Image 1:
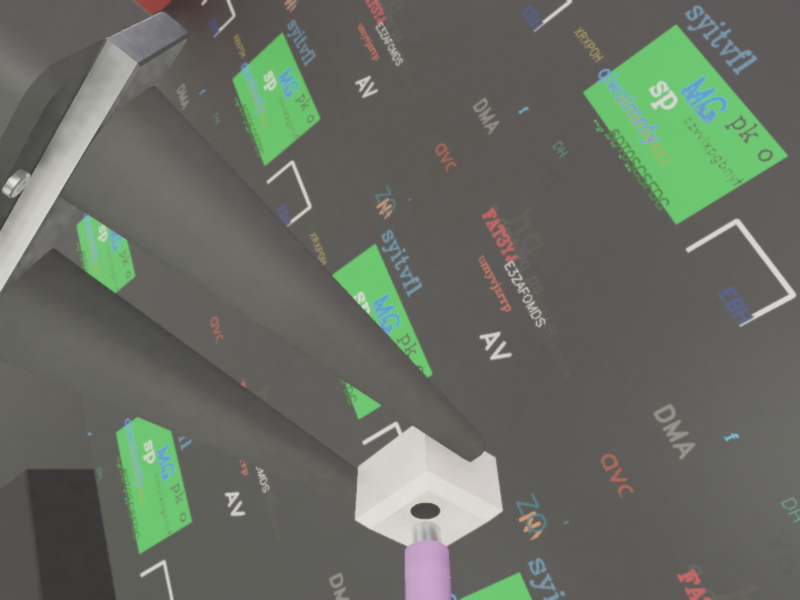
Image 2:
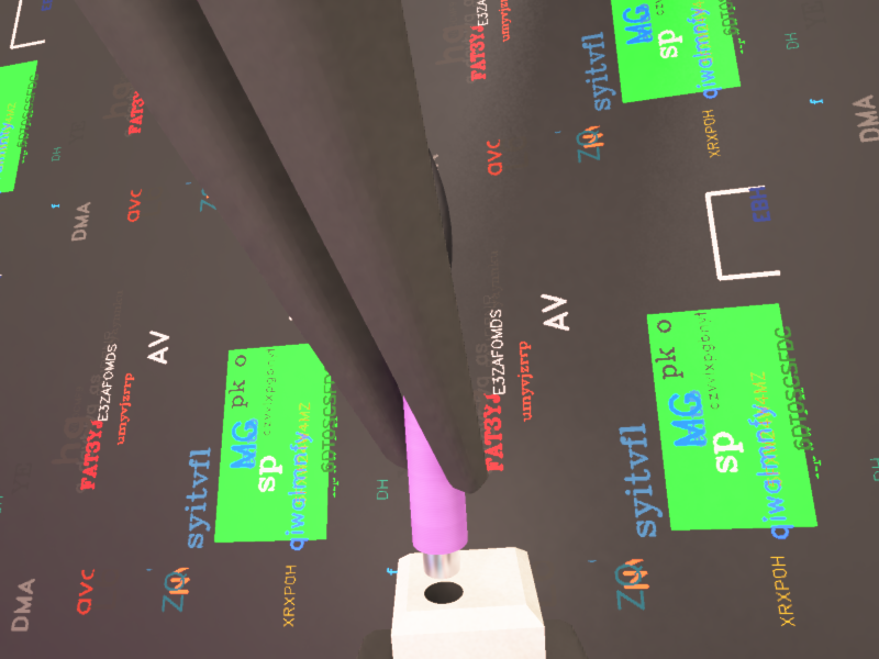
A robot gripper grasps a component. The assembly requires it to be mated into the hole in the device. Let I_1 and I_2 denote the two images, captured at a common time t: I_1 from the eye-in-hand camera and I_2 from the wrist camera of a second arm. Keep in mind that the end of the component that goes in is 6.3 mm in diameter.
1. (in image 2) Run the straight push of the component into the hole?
Yes. It's lined up and straight, so push it straight in.
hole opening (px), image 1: (425, 511)
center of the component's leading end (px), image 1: (426, 528)
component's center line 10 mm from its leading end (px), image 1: (427, 573)
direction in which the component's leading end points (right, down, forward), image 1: [0.00, -0.64, 0.77]
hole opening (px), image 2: (443, 592)
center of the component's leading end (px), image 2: (442, 569)
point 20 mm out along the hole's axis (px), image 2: (435, 481)
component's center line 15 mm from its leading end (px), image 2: (436, 485)
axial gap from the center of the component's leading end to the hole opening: 0.43 cm
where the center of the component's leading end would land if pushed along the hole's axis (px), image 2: (443, 592)
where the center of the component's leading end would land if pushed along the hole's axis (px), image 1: (425, 511)
